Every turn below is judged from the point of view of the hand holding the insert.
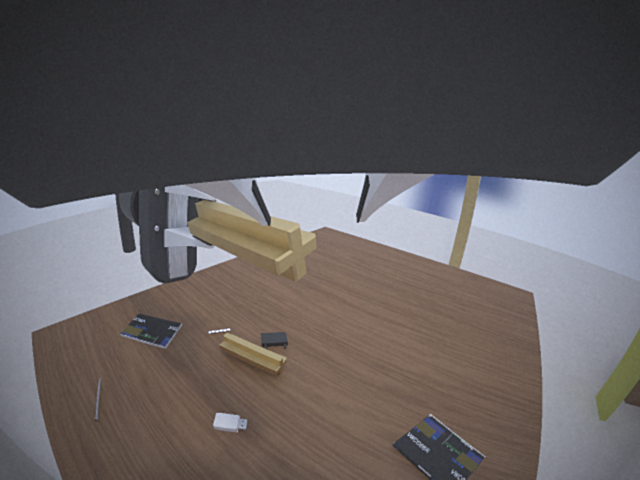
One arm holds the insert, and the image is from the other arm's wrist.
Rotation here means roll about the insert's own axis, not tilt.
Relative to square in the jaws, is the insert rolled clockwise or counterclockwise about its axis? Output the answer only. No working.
clockwise
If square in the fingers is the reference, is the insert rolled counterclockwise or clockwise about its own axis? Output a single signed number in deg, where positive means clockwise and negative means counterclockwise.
+19
